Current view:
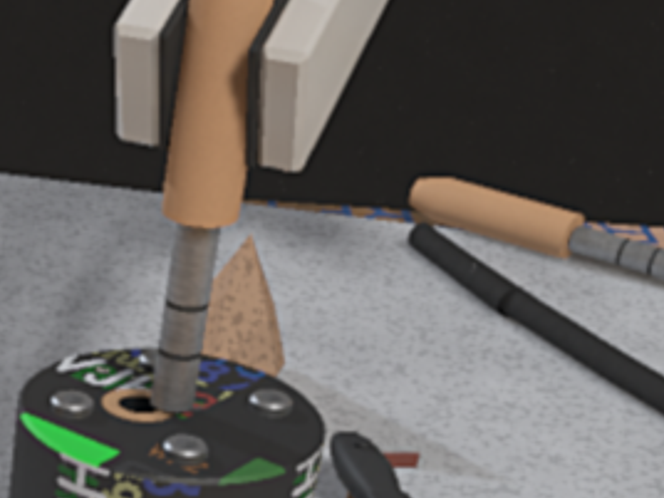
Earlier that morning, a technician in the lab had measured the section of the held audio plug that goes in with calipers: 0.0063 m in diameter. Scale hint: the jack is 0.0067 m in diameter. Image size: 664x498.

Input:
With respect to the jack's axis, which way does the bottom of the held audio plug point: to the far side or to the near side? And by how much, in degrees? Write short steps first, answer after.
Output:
Bottom at (171, 408)
50 mm back along its center line: (221, 70)
If it were straight, that would be at (221, 70)
The difference has a component of 0.0 px to the near side
At about 2.04 px/mm, that's 0.0 / 2.04 = 0.0 mm
Its rear end leans asin(0.0 / 50) = 0° that way
Answer: 0°
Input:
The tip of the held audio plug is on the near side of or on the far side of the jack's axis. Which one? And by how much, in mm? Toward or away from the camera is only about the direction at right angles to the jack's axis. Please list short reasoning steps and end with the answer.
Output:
Bottom at (171, 408), jack at (139, 404)
Gap along the axis ≈ 0.3 mm
Pushed straight in, it lands at (170, 410)
Its miss has a component of 2.2 px to the near side
Scale that way ≈ 2.84 px/mm
Offset = 2.2 / 2.84 = 0.8 mm
Answer: 0.8 mm to the near side
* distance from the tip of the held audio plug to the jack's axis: 4.7 mm
